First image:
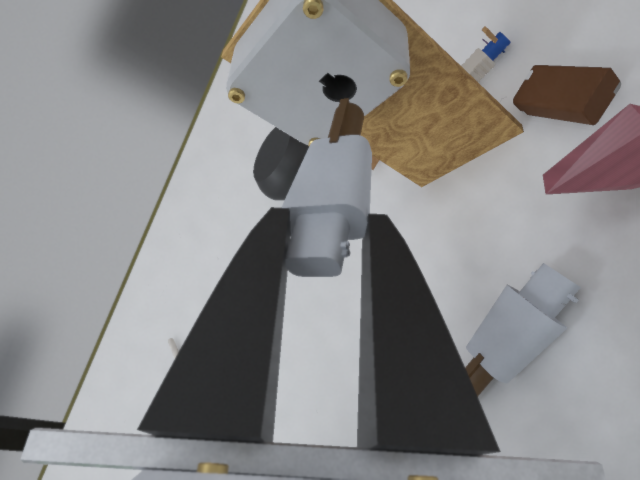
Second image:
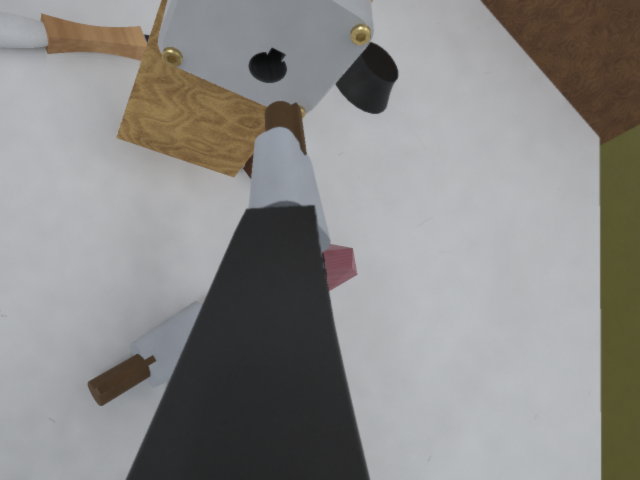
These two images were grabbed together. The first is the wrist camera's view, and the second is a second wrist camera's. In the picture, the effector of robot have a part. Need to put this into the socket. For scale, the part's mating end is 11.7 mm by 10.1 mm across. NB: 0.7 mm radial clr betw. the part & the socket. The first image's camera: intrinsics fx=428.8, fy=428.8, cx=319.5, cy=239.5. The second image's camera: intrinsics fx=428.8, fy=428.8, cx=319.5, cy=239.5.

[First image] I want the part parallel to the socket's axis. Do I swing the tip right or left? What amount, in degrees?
left, 8°
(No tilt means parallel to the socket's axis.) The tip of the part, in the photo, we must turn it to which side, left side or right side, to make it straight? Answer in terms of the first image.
left
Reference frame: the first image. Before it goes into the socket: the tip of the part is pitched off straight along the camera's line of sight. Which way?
Away from the lens
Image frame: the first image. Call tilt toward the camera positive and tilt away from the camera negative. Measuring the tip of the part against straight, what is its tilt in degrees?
-7°
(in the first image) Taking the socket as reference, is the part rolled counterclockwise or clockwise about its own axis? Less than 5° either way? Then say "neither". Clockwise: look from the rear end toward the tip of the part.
clockwise
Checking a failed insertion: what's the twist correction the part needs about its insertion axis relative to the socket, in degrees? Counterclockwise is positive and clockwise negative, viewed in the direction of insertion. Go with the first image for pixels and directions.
32°
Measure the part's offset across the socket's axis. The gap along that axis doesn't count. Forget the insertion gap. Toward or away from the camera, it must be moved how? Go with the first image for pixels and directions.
Away from the camera
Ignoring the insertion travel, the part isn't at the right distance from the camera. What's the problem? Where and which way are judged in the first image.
It's too close to the camera.
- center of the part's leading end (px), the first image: (349, 114)
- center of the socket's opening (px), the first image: (339, 88)
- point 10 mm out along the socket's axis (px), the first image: (338, 108)
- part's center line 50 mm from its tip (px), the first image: (321, 229)
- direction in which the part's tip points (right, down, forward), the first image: [0.19, -0.79, 0.59]
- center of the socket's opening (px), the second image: (267, 68)
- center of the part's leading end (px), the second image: (280, 113)
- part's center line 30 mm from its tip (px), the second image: (286, 181)
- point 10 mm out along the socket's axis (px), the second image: (266, 90)
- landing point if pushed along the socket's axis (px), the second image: (282, 75)
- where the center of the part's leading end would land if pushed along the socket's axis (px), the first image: (350, 80)
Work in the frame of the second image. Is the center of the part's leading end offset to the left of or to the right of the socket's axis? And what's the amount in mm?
right, 4.9 mm
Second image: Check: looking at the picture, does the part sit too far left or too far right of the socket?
Too far right
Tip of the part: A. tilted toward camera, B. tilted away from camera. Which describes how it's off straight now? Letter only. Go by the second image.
B
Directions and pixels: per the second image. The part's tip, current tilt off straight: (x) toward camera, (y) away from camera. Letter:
y
